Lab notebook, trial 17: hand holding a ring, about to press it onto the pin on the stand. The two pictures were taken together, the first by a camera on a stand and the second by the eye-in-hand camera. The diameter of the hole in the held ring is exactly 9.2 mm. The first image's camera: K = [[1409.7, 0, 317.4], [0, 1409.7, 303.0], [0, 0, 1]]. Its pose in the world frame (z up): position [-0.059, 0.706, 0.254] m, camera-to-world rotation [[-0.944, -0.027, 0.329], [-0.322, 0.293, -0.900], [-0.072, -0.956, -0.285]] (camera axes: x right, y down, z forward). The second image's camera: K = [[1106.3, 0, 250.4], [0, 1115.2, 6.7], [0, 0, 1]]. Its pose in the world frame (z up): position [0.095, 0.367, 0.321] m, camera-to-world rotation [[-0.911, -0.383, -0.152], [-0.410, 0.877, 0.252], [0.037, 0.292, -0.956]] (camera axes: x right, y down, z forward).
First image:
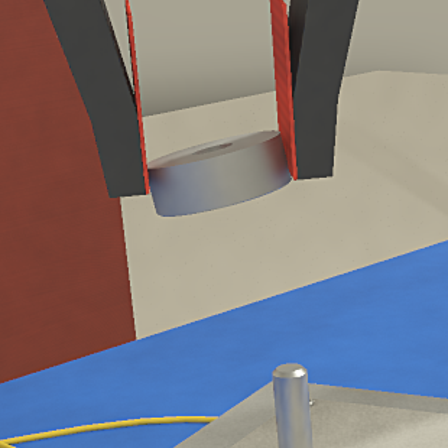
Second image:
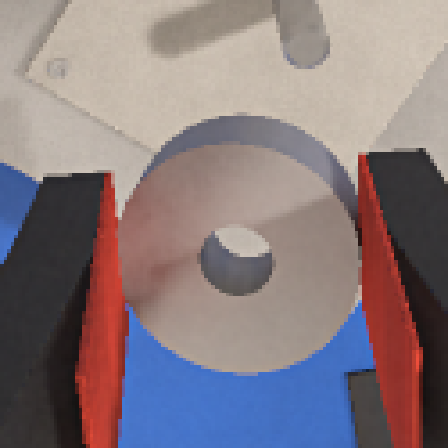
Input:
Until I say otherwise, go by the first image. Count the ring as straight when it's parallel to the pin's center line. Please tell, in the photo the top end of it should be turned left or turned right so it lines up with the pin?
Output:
right
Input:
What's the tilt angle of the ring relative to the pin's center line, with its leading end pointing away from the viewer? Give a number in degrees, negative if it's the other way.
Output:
-3
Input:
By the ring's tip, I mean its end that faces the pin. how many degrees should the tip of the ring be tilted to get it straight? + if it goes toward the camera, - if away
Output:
-3°
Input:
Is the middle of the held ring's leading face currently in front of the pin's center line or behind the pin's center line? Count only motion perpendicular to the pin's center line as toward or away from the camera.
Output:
in front
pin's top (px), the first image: [289, 367]
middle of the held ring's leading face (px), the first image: [224, 196]
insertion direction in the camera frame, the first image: [0.07, 0.96, 0.28]
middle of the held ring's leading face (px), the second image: [247, 224]
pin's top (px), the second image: [306, 48]
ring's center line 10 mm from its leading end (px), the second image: [237, 258]
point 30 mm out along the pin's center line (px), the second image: [324, 117]
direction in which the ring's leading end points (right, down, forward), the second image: [0.12, -0.23, 0.96]
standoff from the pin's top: 44 mm
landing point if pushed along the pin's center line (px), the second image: [238, 99]
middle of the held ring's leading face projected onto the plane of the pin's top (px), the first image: [242, 385]
